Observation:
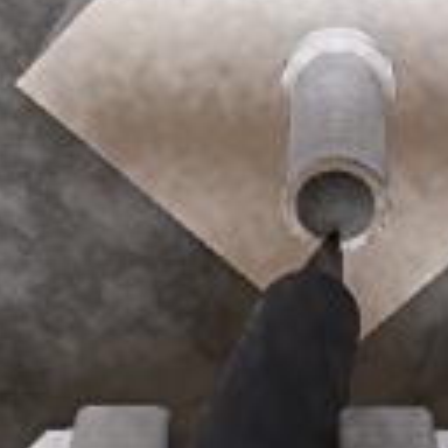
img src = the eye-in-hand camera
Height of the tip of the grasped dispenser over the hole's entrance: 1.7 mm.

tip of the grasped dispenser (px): (335, 234)
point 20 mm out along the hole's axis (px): (333, 297)
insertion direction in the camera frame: [0.04, -0.41, 0.91]
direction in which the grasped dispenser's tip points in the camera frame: [0.10, -0.14, 0.99]
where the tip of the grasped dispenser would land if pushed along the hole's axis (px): (335, 227)

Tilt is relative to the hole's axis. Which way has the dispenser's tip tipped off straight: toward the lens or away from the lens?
Away from the lens, by 16°.

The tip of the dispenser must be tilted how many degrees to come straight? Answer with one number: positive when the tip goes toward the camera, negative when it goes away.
+16°

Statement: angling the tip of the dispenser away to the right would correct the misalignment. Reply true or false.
false

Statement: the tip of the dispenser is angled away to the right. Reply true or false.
true

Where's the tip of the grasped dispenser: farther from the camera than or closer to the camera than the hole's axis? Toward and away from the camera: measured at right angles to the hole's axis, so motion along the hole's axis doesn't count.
farther

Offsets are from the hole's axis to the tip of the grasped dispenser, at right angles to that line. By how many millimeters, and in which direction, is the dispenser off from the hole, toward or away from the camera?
2.7 mm away from the camera
